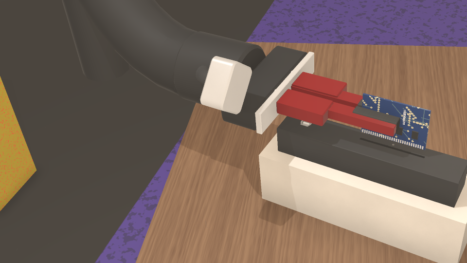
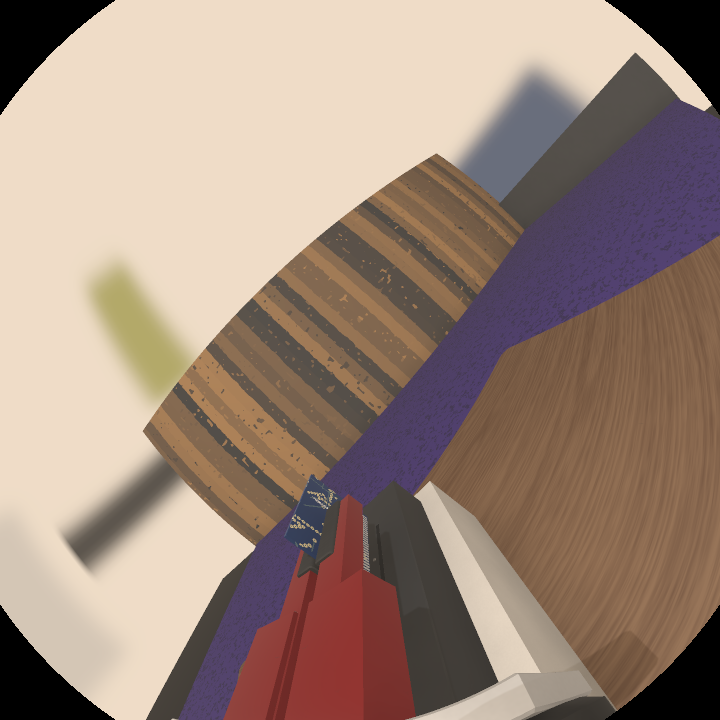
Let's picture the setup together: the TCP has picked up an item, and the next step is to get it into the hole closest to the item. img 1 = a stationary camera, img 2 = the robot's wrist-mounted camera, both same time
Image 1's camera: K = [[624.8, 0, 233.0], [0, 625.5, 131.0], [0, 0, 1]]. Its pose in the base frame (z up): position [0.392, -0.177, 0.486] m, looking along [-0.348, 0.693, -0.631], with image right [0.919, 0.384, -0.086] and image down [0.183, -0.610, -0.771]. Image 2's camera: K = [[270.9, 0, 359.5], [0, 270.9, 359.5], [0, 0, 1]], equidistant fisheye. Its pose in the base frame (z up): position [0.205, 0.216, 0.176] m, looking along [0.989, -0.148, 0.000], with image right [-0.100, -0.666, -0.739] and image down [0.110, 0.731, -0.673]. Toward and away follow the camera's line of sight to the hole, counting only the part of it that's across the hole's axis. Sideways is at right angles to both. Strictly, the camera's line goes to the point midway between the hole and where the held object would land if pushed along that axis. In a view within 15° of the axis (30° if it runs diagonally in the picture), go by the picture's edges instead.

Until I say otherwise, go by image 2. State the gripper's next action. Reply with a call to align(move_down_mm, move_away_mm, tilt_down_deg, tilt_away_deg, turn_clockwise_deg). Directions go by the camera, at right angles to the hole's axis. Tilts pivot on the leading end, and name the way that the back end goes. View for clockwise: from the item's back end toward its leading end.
align(-0.1, -0.2, 0, 0, 0)
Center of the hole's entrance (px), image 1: (391, 147)
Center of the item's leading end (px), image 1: (392, 140)
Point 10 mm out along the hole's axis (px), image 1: (392, 139)
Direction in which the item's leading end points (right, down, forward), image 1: [0.09, 0.77, 0.63]
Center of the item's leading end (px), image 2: (367, 548)
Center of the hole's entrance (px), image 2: (380, 555)
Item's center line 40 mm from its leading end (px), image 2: (305, 504)
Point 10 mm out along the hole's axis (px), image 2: (366, 546)
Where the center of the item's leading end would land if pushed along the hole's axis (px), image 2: (380, 555)
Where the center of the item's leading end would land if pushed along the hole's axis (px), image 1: (391, 147)
